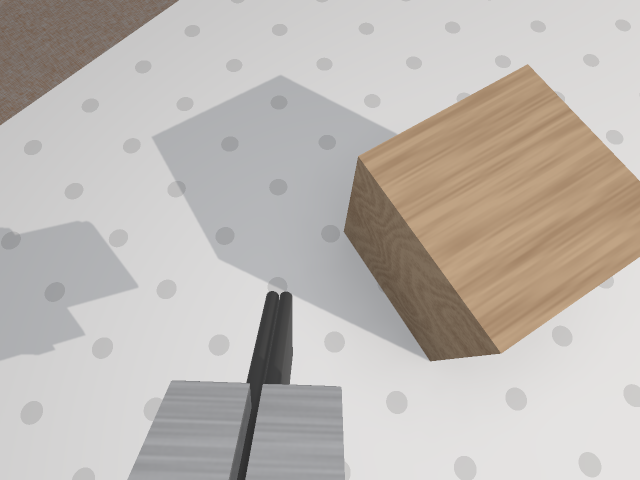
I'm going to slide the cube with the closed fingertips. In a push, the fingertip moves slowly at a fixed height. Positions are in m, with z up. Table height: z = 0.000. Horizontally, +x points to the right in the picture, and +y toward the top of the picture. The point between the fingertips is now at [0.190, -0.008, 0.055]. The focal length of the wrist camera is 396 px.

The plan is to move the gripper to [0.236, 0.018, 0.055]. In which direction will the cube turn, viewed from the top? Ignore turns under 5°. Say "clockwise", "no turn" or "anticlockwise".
no turn
